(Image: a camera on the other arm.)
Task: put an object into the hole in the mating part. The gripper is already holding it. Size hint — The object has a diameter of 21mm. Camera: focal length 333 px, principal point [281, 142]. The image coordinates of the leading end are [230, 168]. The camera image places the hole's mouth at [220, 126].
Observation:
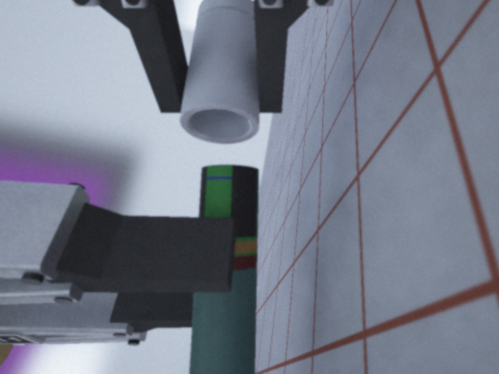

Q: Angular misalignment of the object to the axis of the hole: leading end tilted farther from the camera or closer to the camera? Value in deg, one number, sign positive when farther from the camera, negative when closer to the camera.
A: -14.3

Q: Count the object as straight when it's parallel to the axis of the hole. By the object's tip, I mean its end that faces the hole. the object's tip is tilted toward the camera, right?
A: yes

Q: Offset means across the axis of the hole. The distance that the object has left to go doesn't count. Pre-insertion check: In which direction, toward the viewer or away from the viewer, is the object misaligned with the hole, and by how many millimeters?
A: Away from the viewer, 3.0 mm

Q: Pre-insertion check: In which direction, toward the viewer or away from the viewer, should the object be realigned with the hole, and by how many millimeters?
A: Toward the viewer, 3.0 mm

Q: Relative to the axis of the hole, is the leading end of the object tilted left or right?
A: left

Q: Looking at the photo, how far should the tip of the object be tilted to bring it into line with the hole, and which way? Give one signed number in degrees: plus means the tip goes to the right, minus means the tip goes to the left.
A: 2.4°

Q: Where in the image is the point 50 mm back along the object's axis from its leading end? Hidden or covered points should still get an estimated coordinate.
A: [224, 317]

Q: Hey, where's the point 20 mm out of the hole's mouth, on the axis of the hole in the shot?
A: [215, 176]

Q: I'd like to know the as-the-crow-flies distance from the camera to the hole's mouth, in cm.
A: 12.8 cm

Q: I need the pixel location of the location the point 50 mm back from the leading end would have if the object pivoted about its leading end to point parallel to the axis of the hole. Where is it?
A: [218, 323]

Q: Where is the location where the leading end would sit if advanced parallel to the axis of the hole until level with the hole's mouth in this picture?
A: [233, 131]
